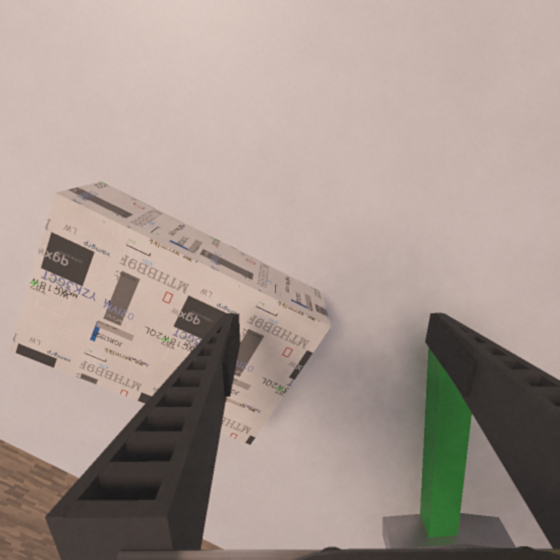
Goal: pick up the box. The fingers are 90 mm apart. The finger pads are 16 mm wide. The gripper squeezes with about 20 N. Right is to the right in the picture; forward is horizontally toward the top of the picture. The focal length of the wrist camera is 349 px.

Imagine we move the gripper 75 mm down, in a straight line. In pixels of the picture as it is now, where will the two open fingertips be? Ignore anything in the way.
(251, 271) and (383, 271)

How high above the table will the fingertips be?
9 mm

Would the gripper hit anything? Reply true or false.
true
